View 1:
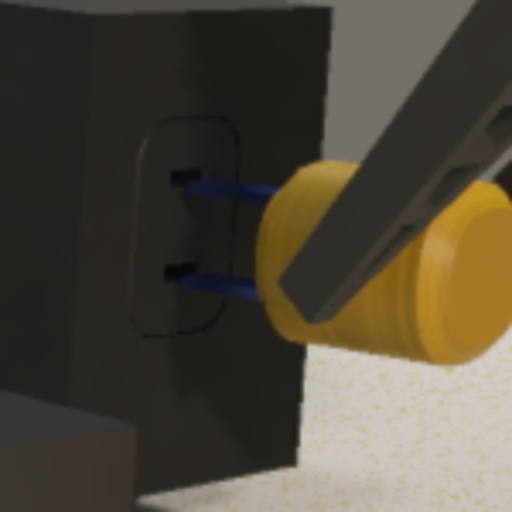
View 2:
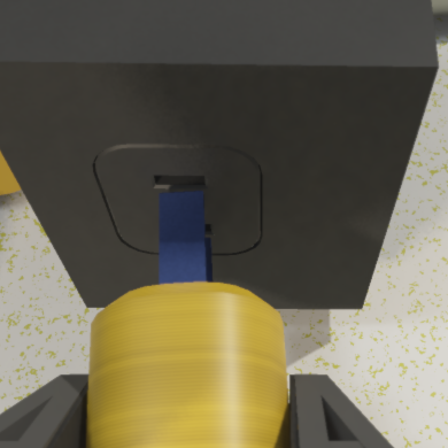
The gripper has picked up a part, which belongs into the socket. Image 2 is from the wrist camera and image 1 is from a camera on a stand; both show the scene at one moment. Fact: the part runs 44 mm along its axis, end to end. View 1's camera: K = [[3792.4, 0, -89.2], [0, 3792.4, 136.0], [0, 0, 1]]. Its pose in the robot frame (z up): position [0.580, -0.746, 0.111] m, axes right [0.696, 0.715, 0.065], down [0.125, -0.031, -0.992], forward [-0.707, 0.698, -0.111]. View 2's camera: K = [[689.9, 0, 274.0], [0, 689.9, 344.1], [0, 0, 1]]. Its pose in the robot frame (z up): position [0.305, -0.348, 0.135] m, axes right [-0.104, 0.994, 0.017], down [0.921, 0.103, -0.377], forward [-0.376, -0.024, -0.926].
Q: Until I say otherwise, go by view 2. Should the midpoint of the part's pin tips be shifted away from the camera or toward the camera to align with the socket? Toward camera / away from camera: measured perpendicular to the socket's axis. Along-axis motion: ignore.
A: Toward
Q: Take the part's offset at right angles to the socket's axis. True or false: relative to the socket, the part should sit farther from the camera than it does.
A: False
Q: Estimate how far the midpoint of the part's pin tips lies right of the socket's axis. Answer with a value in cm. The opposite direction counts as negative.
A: 0.05
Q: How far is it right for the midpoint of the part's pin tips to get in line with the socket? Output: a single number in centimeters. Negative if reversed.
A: -0.05
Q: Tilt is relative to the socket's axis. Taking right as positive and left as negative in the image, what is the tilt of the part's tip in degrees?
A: -4°
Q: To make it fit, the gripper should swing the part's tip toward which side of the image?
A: Right
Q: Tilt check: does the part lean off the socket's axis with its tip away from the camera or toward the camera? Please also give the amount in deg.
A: Away, 1°
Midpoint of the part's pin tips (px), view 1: (194, 232)
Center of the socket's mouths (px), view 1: (184, 226)
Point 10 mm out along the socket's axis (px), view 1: (246, 236)
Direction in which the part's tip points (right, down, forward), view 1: [-0.81, -0.12, 0.58]
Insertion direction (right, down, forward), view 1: [-0.77, -0.12, 0.63]
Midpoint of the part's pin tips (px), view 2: (186, 217)
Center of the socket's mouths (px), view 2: (184, 207)
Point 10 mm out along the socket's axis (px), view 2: (180, 265)
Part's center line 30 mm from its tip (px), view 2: (190, 406)
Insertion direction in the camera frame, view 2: [0.00, -0.93, 0.38]
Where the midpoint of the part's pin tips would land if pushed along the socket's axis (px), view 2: (187, 209)
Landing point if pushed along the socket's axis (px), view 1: (186, 231)
